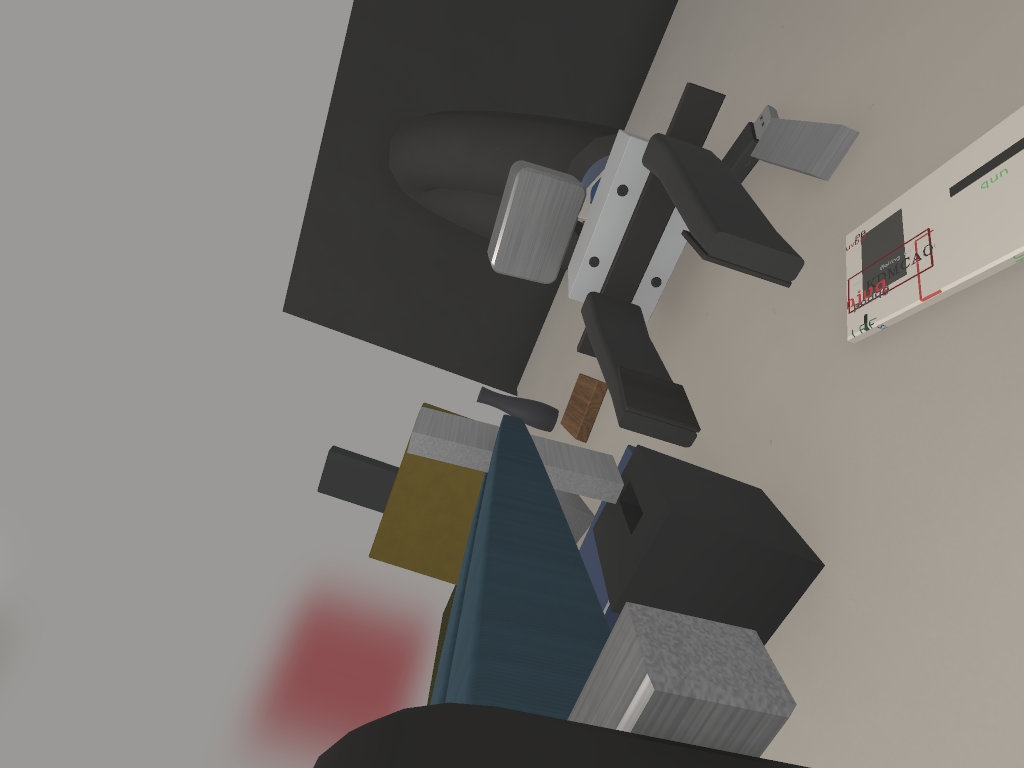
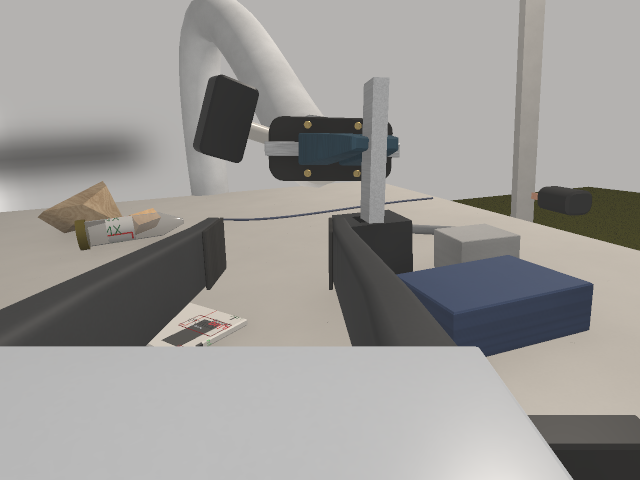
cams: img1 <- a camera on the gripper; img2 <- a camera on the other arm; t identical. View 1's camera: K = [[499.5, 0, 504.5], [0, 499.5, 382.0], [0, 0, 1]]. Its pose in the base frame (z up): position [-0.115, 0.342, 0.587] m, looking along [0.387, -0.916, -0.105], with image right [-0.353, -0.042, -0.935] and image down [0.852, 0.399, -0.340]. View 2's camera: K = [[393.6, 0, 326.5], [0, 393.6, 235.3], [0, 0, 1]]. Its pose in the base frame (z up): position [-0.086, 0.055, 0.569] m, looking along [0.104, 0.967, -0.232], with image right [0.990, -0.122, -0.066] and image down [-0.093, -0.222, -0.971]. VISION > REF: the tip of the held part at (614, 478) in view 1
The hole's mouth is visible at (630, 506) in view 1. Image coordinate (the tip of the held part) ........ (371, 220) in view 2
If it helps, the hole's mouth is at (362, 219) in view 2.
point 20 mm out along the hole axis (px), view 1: (559, 481)
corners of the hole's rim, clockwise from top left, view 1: (629, 480), (643, 514), (631, 535), (619, 499)
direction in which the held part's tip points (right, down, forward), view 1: [0.96, 0.26, 0.10]
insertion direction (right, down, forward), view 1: [0.93, 0.34, 0.10]
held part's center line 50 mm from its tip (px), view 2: (375, 101)
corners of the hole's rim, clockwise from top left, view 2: (351, 216), (365, 215), (374, 221), (360, 222)
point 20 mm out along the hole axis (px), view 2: (360, 176)
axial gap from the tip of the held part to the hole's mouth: 1.7 mm
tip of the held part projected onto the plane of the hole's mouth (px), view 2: (371, 224)
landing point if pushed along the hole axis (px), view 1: (619, 480)

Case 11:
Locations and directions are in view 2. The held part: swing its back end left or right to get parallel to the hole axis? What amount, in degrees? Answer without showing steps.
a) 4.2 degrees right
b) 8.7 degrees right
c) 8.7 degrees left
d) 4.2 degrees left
d

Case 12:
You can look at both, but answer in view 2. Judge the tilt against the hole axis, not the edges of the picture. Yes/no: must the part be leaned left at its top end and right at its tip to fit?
yes

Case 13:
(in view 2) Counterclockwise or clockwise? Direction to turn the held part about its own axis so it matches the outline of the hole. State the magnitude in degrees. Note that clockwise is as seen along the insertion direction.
counterclockwise, 1.2 degrees

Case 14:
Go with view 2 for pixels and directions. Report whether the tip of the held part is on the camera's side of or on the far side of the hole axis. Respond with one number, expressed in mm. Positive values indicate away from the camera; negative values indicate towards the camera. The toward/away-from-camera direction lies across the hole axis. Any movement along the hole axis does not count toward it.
-12.7

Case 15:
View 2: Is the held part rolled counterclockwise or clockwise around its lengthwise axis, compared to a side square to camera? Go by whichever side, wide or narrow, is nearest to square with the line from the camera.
counterclockwise

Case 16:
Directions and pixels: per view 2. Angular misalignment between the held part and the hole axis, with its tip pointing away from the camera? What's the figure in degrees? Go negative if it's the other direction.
-2.9

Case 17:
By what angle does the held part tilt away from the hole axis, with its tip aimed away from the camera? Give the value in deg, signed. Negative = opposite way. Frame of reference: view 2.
-2.9

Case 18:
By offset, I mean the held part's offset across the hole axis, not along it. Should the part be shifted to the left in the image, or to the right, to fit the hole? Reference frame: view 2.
It should be shifted to the left.
